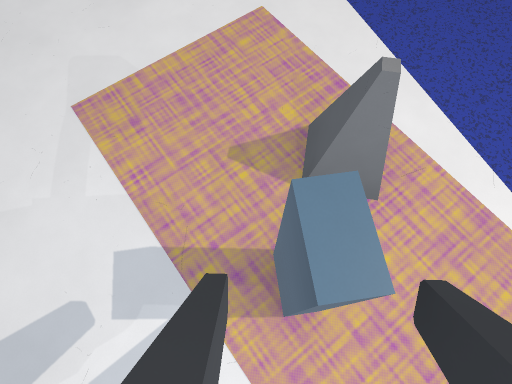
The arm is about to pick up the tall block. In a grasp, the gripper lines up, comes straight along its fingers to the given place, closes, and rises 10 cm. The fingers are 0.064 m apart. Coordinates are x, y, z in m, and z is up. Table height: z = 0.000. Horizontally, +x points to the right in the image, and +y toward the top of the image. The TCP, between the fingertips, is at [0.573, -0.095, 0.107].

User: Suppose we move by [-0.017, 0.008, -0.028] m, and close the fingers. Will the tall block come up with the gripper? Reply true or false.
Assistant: false
